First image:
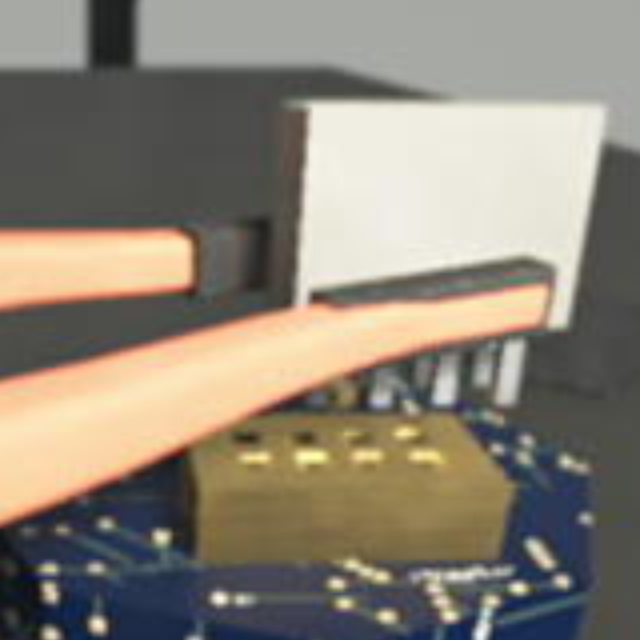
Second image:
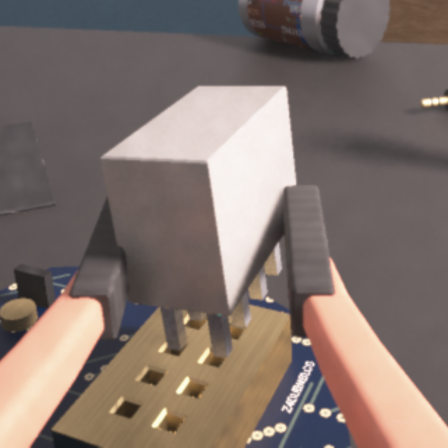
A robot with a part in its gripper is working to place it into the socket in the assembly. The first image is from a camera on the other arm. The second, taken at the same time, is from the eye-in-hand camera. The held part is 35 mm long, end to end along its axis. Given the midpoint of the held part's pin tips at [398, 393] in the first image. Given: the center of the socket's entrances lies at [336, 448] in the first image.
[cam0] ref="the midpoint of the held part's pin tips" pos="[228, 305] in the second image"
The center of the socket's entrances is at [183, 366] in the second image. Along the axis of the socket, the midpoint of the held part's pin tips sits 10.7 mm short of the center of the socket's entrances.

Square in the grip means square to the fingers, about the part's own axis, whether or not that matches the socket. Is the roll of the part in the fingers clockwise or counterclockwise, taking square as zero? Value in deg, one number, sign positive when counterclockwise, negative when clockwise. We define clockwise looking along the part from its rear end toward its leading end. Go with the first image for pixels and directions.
-21
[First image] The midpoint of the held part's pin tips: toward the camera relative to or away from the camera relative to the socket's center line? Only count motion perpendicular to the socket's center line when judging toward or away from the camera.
Toward
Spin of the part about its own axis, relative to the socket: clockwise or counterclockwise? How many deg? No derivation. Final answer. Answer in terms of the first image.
Counterclockwise, 2 degrees
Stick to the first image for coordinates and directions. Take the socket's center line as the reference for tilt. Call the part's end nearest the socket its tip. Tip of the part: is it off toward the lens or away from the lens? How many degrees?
Toward the lens, 5°
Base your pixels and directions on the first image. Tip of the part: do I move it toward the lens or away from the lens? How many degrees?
Away from the lens, 5°
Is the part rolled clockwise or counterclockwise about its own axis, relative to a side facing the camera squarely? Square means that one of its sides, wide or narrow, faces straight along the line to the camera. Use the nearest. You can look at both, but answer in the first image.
Counterclockwise
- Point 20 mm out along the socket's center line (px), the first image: [353, 308]
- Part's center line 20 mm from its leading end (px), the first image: [418, 234]
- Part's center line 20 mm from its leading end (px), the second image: [214, 201]
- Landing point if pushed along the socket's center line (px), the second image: [231, 355]
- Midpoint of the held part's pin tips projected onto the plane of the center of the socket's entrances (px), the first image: [387, 468]
